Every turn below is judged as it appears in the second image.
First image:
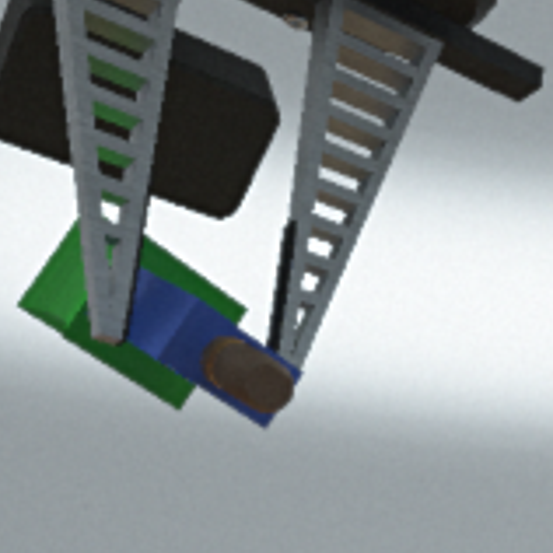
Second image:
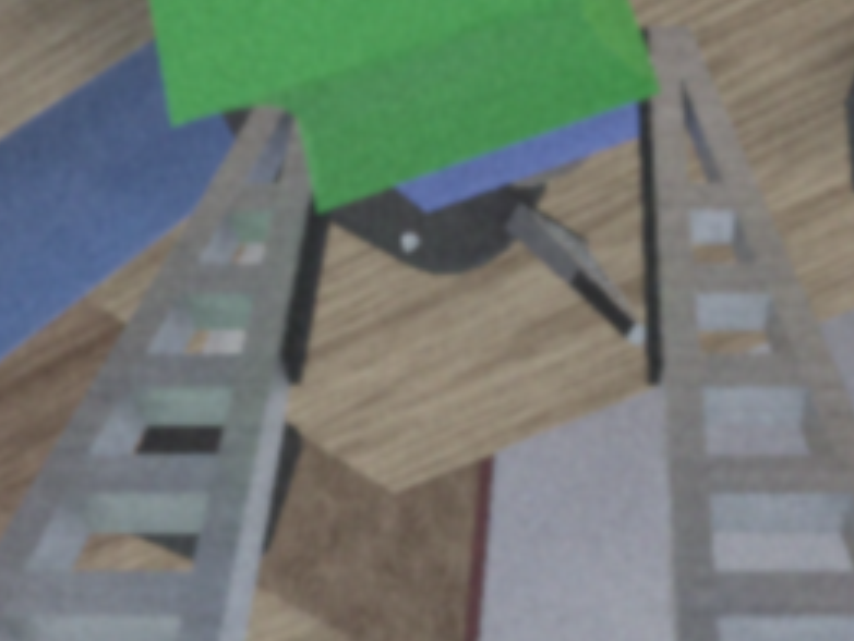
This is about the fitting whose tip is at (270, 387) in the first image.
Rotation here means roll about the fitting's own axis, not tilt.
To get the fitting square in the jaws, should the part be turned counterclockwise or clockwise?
clockwise

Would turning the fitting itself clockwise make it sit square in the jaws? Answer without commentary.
yes
